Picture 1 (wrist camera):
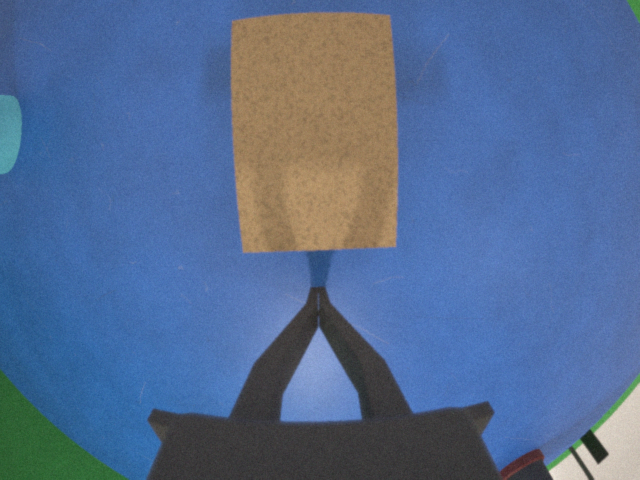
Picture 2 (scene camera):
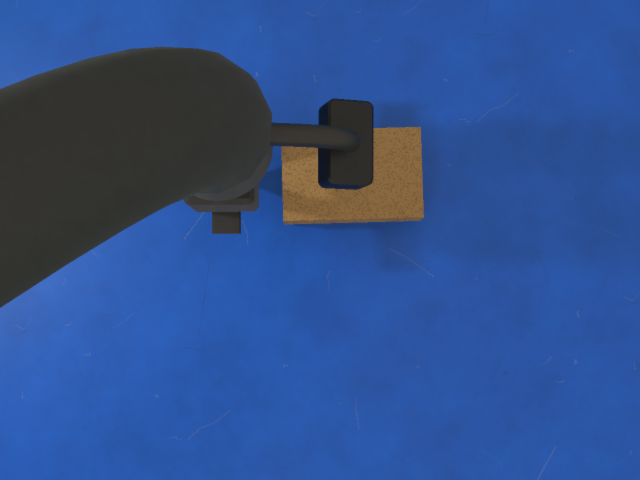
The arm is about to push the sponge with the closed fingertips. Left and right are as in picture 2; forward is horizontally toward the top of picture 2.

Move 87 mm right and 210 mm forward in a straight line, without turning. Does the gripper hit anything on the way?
No.
